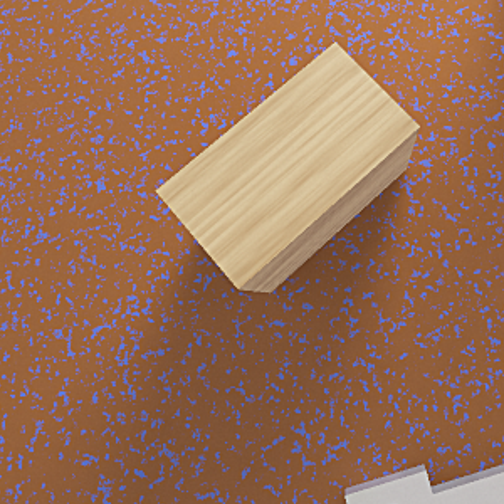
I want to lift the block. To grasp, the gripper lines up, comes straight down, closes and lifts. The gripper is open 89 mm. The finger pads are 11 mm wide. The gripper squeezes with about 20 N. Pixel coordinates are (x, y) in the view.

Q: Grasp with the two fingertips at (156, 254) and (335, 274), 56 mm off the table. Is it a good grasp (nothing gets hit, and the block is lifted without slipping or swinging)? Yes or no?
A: No
